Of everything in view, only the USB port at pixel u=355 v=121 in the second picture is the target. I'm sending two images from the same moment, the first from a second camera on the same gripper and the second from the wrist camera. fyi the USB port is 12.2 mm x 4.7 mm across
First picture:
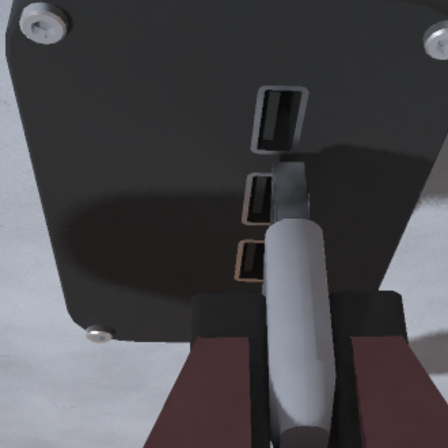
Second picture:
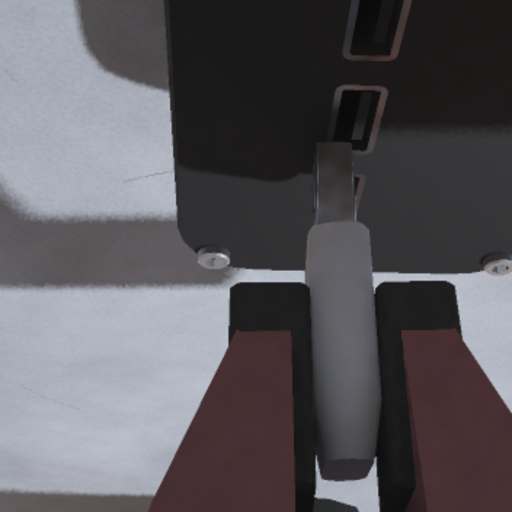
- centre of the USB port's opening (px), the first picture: (265, 200)
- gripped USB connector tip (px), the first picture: (287, 190)
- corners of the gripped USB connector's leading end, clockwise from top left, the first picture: (272, 161), (306, 161), (300, 216), (269, 216)
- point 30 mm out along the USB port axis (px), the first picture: (272, 396)
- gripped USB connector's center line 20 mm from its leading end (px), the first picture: (294, 312)
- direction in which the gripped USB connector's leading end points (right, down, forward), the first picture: [0.00, -0.75, 0.66]
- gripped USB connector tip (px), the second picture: (331, 164)
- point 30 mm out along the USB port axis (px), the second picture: (372, 346)
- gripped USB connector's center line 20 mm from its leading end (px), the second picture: (338, 312)
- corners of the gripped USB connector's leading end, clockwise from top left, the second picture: (315, 141), (351, 140), (345, 186), (311, 186)
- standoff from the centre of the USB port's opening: 2.4 mm
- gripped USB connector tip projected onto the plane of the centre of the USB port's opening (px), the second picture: (330, 150)
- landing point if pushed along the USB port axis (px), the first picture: (286, 176)

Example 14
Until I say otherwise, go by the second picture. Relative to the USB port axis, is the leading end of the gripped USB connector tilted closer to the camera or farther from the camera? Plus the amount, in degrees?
5.9° closer

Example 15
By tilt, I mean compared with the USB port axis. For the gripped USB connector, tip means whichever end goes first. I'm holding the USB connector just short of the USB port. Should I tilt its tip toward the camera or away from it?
Away from the camera.

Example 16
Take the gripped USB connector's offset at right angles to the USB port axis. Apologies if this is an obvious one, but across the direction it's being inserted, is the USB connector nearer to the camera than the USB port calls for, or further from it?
further

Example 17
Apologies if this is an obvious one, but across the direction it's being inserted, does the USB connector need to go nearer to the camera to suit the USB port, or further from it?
nearer

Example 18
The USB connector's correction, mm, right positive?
3.4 mm

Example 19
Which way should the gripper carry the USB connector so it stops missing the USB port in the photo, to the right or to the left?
It should carry it to the right.

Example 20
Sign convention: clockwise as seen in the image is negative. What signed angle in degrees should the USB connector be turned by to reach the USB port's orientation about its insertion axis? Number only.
-3.6

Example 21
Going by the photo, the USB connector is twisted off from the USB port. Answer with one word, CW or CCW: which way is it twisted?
CCW

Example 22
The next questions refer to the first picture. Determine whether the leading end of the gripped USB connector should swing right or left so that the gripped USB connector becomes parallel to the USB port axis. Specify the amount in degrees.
0.1° right

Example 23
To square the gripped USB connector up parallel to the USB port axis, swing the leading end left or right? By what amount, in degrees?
0.1° right

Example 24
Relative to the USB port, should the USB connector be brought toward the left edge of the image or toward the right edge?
It should be brought toward the left edge.

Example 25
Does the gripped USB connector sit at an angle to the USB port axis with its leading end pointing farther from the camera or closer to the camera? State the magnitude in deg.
5.9° farther
